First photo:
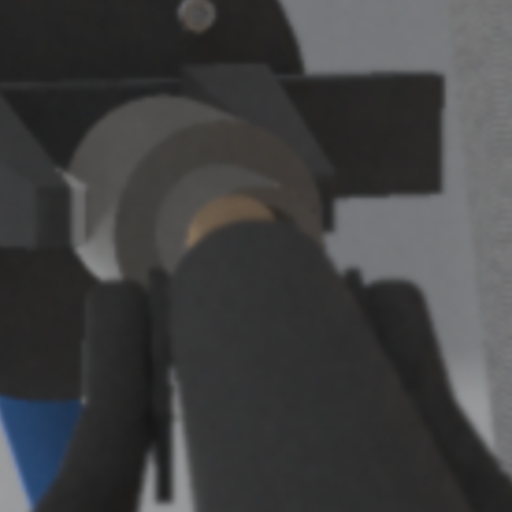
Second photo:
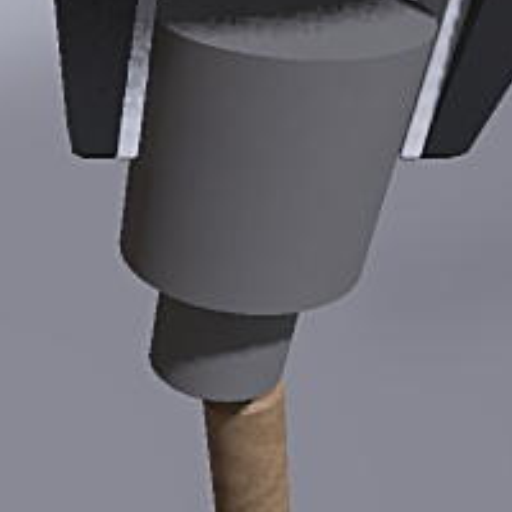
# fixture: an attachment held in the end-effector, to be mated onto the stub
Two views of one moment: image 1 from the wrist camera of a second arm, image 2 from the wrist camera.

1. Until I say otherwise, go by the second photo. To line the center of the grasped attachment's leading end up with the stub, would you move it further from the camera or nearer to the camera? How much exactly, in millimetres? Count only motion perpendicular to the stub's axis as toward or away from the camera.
3 mm further
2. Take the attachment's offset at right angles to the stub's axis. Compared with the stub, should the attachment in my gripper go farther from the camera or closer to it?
It should go farther from the camera.
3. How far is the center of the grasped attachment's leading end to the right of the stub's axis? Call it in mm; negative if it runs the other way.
-3
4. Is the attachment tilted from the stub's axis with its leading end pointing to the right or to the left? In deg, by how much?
14.6° left
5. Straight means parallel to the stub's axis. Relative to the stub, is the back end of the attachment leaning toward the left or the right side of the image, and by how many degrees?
Toward the right side, 14.6 degrees
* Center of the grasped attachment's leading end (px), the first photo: (260, 254)
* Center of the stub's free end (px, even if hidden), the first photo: (233, 240)
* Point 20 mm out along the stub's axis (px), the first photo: (221, 203)
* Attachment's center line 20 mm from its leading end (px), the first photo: (198, 218)
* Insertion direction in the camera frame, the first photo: [0.00, 0.05, -1.00]
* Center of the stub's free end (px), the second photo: (241, 384)
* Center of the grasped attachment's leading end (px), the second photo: (214, 364)
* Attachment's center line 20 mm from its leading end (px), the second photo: (253, 178)
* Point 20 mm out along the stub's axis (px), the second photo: (228, 217)
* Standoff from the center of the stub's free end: 5 mm
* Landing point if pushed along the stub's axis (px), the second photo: (218, 402)
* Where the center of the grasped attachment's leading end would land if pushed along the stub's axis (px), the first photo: (264, 264)
